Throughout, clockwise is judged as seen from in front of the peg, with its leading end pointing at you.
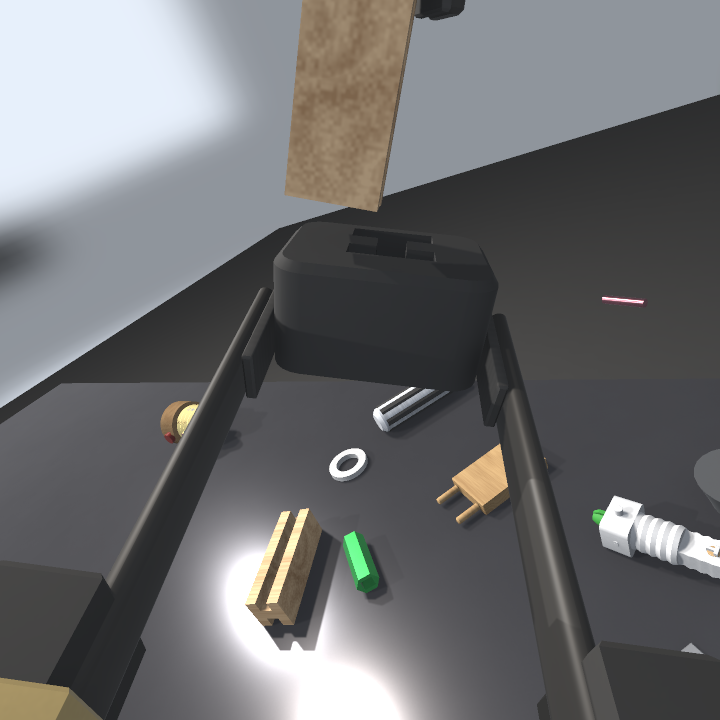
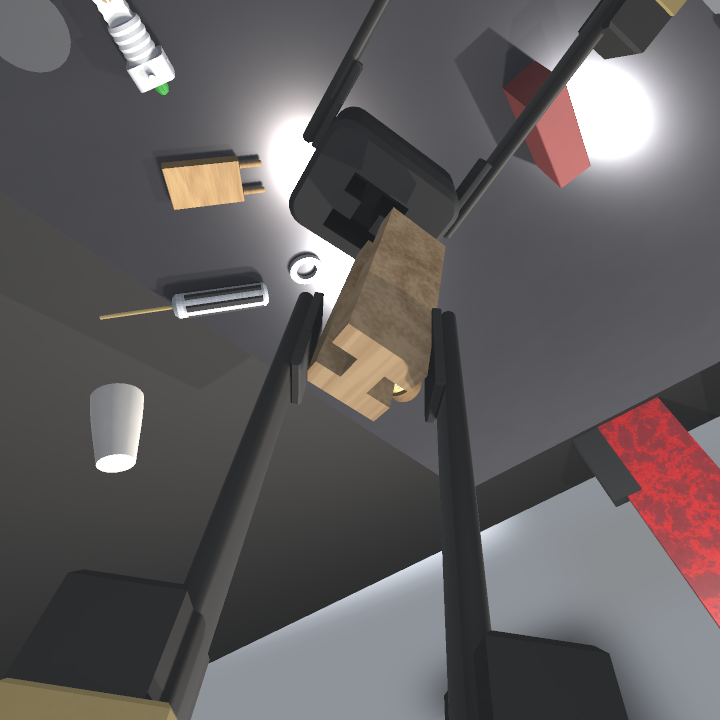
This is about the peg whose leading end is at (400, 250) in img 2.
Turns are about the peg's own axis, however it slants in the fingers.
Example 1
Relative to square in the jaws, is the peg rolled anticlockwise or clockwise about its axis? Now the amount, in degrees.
anticlockwise, 28°
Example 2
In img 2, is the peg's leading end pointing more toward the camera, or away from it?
away
